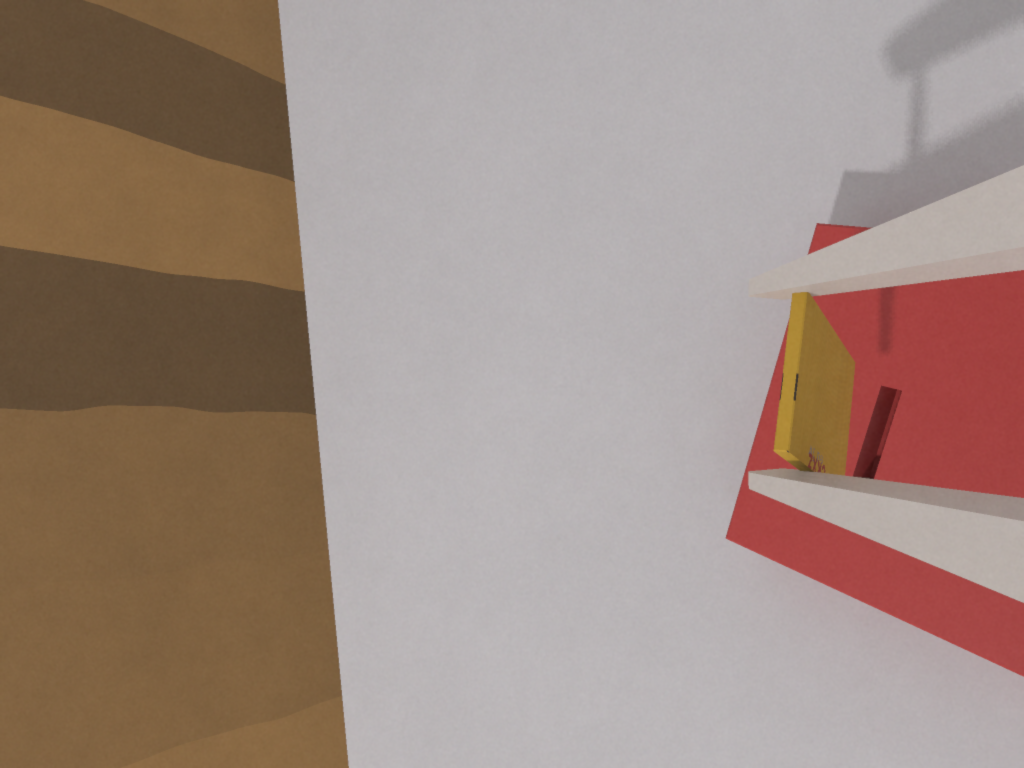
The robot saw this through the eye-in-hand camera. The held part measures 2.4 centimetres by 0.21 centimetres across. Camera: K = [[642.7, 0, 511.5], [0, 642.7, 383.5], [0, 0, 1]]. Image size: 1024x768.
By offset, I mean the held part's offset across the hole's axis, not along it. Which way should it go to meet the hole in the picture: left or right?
Left
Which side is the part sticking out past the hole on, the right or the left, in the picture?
right
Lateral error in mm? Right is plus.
2.9 mm
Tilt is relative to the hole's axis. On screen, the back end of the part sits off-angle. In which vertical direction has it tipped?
Up
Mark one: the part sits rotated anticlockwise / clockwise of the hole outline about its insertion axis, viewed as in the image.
anticlockwise
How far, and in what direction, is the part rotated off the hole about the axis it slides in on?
15 degrees counterclockwise
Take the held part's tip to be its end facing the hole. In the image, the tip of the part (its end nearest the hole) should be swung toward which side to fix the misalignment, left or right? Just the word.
right
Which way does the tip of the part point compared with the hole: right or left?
Left
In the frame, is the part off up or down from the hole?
up
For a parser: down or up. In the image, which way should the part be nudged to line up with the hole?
down
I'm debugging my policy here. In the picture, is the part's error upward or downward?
Upward
